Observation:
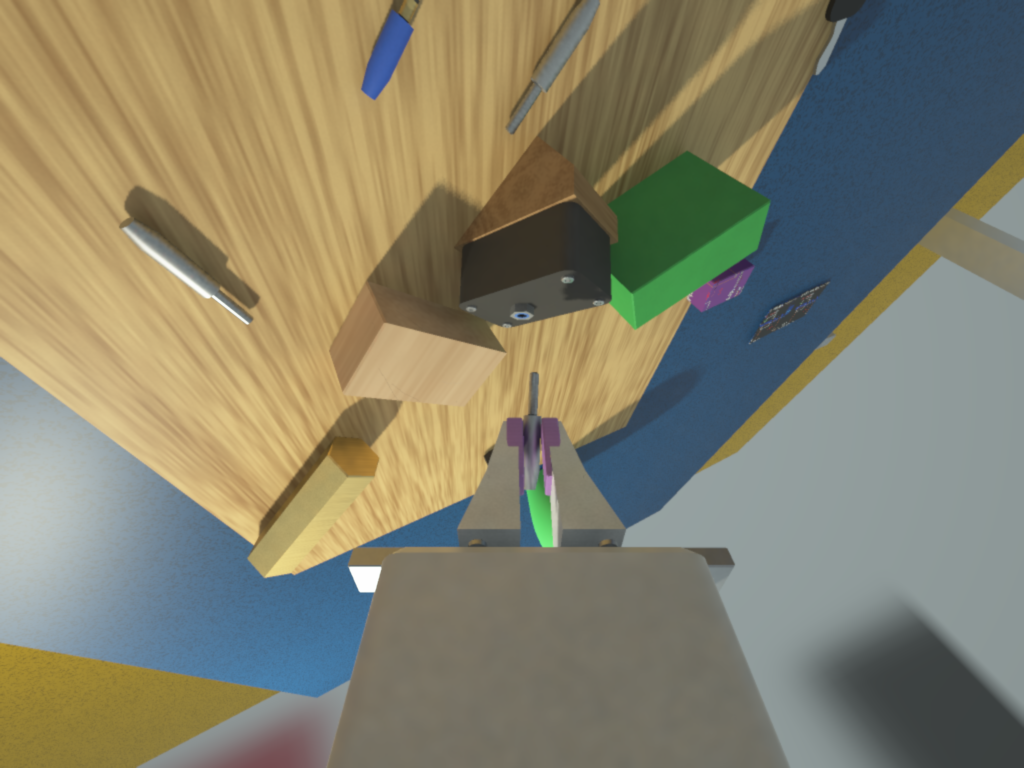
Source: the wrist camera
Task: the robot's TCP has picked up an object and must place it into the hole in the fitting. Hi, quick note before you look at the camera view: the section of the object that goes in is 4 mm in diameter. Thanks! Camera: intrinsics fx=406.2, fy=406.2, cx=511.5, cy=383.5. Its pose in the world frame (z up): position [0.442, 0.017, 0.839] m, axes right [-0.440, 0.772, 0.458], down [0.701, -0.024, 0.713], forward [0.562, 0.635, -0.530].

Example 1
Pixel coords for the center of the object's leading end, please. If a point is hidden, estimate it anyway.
(534, 372)

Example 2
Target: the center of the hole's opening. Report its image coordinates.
(521, 315)

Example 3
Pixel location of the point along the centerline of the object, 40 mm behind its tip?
(530, 470)

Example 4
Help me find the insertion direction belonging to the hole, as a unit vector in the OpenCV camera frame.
[0.02, -0.98, 0.21]

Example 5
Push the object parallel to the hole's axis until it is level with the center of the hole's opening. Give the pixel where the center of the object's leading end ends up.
(535, 312)

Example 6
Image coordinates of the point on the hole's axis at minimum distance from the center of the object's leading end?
(520, 374)

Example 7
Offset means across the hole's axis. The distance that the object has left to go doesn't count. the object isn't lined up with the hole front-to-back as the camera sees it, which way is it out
forward, toward the camera

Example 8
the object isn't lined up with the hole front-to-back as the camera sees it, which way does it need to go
back, away from the camera

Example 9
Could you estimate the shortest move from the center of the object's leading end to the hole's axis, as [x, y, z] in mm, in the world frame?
[5.1, -1.8, -4.1]

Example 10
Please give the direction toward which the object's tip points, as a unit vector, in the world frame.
[-0.64, 0.15, -0.75]

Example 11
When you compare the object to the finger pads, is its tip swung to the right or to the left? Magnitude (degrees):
Right, 3°

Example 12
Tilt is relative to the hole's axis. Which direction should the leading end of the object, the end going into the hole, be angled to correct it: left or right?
left

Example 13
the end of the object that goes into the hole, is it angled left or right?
right
